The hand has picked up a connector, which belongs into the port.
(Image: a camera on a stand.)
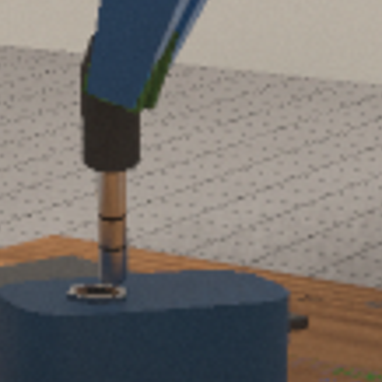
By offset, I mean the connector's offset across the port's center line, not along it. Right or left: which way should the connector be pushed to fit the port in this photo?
It should be pushed to the left.
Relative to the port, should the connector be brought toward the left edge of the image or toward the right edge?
It should be brought toward the left edge.
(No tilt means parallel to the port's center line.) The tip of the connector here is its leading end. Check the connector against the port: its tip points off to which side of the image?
Right
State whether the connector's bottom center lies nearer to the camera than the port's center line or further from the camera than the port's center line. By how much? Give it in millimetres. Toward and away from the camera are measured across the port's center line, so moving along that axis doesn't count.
Unclear from this view: probably between 5 mm nearer and 11 mm further. I'd look again from closer, or from another side.
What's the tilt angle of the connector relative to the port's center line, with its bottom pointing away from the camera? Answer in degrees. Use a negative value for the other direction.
+17
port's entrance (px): x=97, y=291
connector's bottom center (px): x=113, y=280
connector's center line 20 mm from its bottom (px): x=111, y=200
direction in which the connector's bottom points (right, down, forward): [-0.03, 0.84, 0.55]
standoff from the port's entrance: 2 mm
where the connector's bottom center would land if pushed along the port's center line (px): x=113, y=291
